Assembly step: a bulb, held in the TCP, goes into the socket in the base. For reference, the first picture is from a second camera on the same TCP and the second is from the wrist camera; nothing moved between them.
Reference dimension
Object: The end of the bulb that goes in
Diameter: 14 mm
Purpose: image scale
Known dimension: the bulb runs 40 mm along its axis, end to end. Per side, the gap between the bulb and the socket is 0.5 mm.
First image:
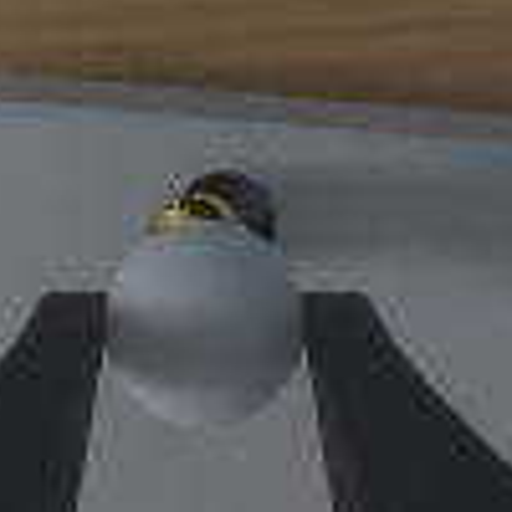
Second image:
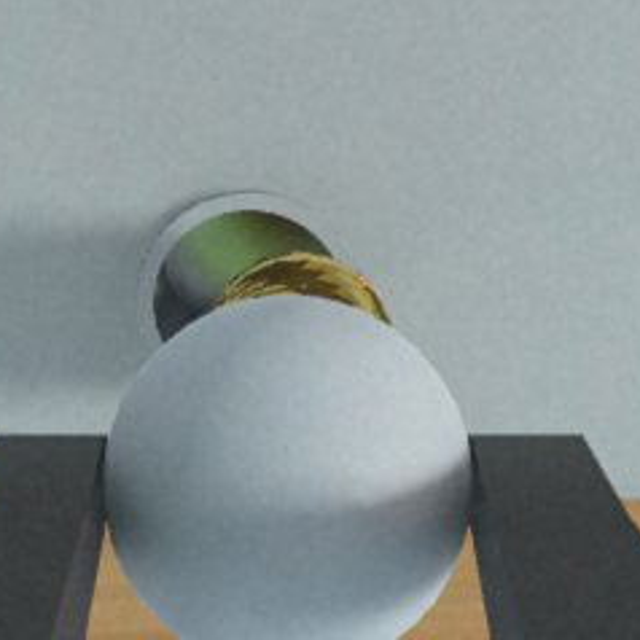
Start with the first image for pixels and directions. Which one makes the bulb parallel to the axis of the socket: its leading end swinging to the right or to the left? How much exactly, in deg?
Right, 1°
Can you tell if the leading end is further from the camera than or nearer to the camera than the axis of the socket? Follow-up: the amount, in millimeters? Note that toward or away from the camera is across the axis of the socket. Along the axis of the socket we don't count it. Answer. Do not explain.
Nearer, 0.4 mm
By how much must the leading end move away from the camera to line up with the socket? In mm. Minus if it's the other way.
0.4
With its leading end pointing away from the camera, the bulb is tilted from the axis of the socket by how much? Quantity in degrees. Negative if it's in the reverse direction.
-1
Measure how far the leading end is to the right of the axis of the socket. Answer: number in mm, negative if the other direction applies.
-4.0
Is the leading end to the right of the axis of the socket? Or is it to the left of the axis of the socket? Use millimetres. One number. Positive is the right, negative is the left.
-4.0
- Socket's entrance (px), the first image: x=225, y=221
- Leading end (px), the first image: x=197, y=239
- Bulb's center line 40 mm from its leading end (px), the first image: x=208, y=365
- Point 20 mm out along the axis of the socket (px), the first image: x=229, y=270
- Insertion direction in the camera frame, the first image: [-0.01, -0.17, 0.99]
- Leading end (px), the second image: x=301, y=339
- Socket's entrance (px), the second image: x=249, y=303
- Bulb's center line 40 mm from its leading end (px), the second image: x=280, y=554
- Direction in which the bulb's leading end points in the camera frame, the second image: [0.03, -0.15, 0.99]
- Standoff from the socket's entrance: 8.3 mm
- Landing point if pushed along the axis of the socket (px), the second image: x=301, y=305
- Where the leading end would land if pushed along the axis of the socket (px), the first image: x=197, y=220
